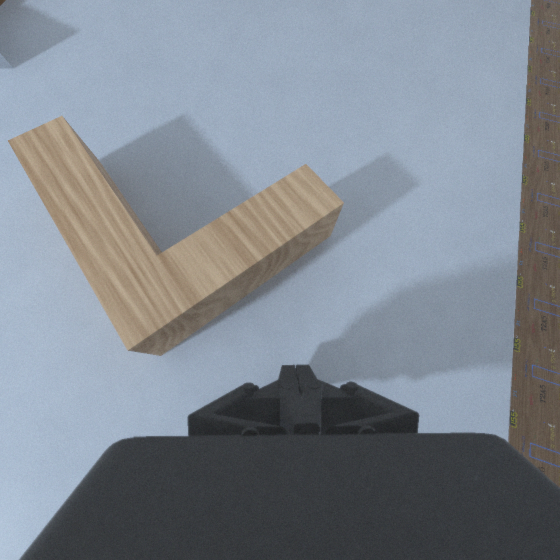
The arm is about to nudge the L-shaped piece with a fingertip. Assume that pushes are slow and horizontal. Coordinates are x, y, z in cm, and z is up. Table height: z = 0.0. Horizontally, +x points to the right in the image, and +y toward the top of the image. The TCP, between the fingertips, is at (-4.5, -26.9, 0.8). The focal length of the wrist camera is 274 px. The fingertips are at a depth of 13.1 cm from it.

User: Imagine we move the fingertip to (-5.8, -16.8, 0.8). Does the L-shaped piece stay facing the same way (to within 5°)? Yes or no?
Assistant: No

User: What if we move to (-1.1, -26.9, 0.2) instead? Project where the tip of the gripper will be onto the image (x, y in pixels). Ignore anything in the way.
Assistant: (361, 380)
